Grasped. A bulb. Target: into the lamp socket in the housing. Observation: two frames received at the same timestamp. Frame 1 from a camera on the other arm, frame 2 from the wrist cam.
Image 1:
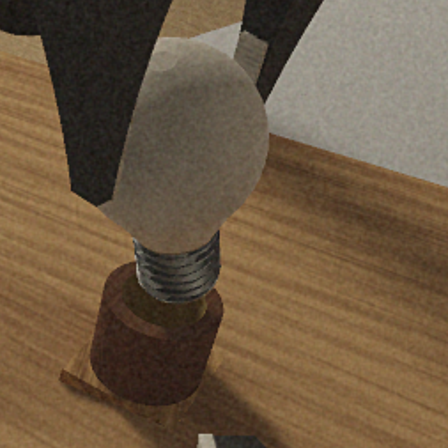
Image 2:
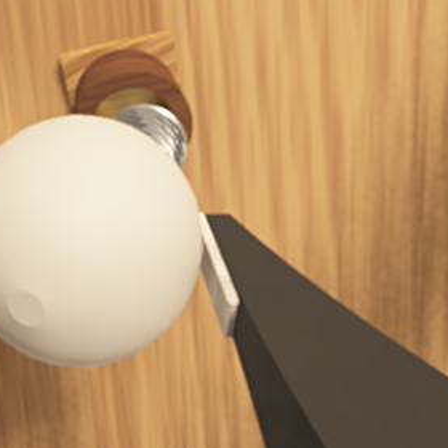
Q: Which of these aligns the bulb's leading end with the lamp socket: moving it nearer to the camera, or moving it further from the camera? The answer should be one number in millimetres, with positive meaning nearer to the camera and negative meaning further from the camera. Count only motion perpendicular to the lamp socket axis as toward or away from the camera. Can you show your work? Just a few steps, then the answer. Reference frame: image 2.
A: Image 2: leading end at [147, 142], lamp socket at [133, 128]
Image 1: leading end at [178, 272], lamp socket at [163, 297]
Let g be the gap along the axis, d the offset away from image 2's camera, and s the offset to the right in image 2
s ≈ 3.0 mm
In image 2 it looks 5.1 mm out along the axis: 0.39 g + 0.92 d - 0.02 s = 5.1
In image 1 it looks 8.9 mm out along the axis: 0.78 g - 0.14 d + 0.61 s = 8.9
Solving: g = 9.4 mm, d = 1.6 mm
Final answer: +1.6
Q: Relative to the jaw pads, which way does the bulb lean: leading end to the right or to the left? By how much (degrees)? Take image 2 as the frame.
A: 21° right
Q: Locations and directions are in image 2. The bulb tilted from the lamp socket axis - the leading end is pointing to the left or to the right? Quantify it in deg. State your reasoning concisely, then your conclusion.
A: Leading end at [147, 142]
50 mm back along its center line: [90, 219]
If it were straight, that would be at [175, 236]
The difference has a component of 77.2 px to the left
At about 4.55 px/mm, that's 77.2 / 4.55 = 17.0 mm
Its back end leans asin(17.0 / 50) = 20° that way, so its leading end points to the right
Final answer: 20° right
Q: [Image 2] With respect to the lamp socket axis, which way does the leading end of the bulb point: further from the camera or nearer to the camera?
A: further
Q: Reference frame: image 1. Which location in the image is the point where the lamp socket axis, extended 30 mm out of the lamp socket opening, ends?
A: [185, 220]
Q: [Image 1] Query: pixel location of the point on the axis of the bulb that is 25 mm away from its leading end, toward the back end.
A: [174, 219]
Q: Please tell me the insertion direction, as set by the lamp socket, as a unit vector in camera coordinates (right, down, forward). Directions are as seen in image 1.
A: [-0.14, 0.77, 0.62]
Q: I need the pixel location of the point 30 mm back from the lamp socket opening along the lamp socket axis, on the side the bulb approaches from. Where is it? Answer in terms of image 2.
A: [144, 171]
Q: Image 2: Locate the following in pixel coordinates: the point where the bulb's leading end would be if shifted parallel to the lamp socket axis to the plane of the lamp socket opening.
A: [143, 130]
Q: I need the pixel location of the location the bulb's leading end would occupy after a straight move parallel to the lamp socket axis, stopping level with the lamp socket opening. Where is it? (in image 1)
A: [172, 294]
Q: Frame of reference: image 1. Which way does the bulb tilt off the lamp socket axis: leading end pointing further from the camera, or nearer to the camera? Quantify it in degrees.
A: 18° further
